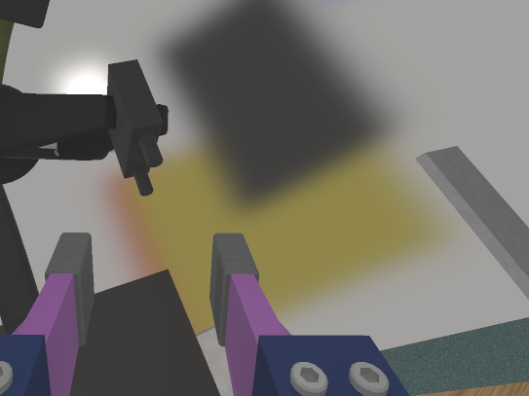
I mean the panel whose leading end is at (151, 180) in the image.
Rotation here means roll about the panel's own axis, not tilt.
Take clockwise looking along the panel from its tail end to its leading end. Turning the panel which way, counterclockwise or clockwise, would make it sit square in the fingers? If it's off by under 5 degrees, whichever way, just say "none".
counterclockwise
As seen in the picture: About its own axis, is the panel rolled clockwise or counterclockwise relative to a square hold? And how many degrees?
counterclockwise, 30 degrees
